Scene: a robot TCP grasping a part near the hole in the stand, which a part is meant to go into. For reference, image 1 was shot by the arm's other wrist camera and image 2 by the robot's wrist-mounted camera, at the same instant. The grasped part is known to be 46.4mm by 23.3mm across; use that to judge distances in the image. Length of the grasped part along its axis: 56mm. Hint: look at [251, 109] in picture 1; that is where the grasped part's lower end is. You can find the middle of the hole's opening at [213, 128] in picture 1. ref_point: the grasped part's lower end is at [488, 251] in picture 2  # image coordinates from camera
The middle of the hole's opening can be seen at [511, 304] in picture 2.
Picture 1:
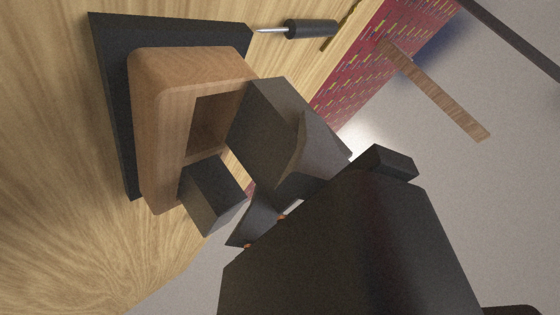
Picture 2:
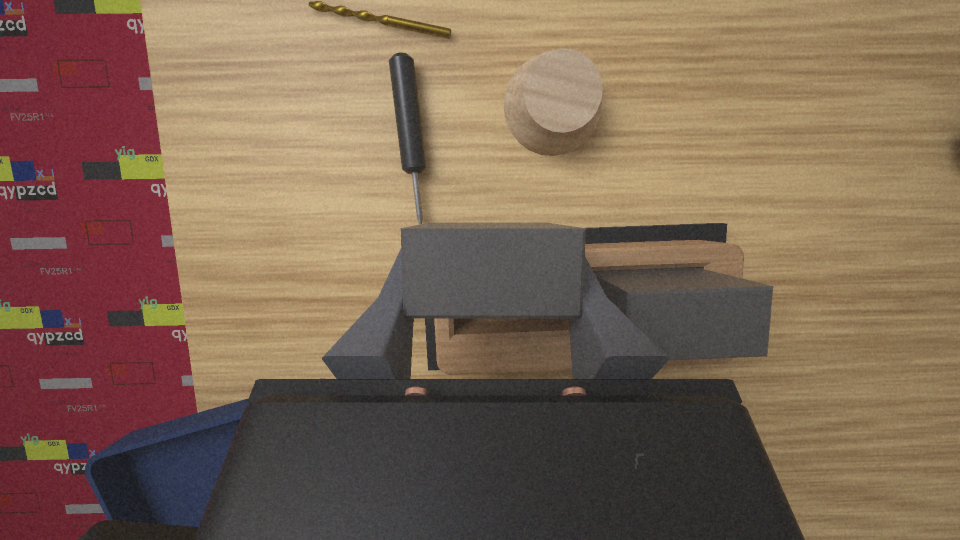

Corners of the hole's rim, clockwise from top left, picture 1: [199, 100], [245, 91], [222, 147], [186, 160]
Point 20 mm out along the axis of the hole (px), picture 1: [234, 157]
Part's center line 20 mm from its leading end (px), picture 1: [271, 135]
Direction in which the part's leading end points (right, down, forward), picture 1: [-0.61, -0.76, 0.23]
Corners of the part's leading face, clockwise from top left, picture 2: [432, 224], [544, 224], [543, 278], [433, 278]
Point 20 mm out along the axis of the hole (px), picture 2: [516, 318]
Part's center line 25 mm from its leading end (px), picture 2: [489, 259]
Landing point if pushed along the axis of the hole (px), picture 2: [488, 251]
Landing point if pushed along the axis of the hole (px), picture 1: [250, 109]

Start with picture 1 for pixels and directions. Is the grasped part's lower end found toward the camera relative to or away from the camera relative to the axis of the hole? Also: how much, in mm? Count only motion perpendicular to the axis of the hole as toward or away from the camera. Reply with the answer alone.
Away, 7 mm

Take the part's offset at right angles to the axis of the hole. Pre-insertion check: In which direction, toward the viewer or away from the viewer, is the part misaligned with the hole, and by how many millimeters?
Away from the viewer, 7 mm

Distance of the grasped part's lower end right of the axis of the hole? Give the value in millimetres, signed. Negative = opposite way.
23

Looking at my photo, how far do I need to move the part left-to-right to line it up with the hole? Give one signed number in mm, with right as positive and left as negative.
-23 mm

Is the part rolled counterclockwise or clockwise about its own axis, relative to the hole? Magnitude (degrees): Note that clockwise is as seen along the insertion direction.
Clockwise, 2°

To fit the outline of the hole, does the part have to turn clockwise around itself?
No

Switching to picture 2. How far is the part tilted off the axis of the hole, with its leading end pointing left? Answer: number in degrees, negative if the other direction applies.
-1

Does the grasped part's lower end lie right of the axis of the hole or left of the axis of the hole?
Left

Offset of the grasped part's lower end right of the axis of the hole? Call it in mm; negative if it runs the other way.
-9
